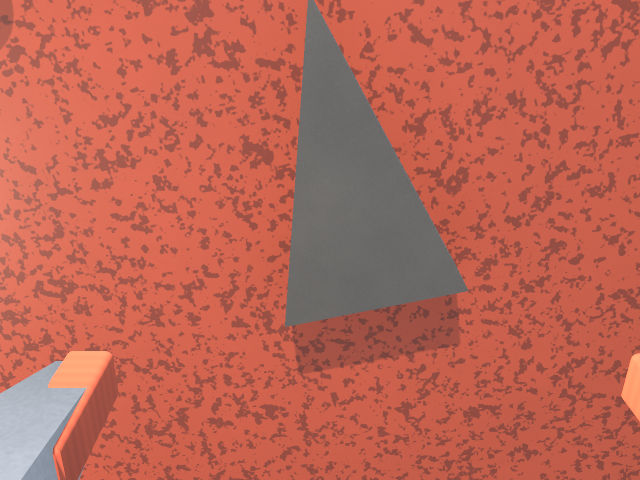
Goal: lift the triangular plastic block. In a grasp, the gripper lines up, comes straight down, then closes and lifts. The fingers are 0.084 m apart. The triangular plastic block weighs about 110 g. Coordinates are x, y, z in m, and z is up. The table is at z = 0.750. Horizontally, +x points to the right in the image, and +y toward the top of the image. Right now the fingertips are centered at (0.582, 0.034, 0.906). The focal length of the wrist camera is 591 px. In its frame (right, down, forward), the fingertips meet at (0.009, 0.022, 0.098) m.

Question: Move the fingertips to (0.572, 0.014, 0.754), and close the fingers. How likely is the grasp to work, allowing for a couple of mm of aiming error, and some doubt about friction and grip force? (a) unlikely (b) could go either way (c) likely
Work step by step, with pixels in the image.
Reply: Open fingertips: (211, 189) and (414, 190)
Their height above the table: 0.004 m
Way in: a finger hits the triangular plastic block at (423, 218).
Answer: a

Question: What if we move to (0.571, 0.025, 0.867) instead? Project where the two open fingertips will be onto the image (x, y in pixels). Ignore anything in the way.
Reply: (128, 302) and (489, 304)
